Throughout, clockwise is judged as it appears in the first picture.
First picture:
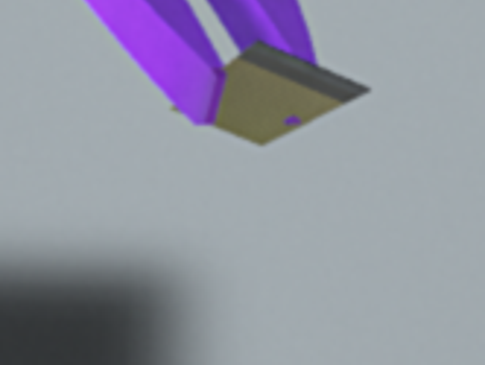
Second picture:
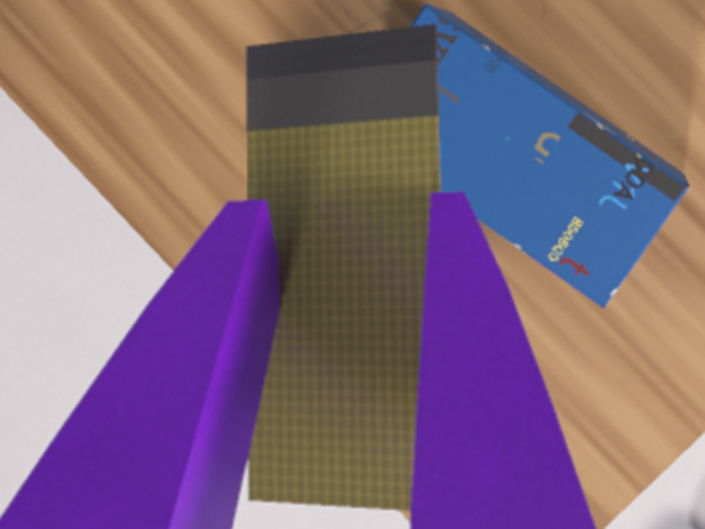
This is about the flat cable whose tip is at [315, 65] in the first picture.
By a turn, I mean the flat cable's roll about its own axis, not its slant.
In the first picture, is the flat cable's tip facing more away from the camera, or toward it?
toward

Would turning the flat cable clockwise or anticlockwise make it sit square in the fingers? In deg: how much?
anticlockwise, 22°
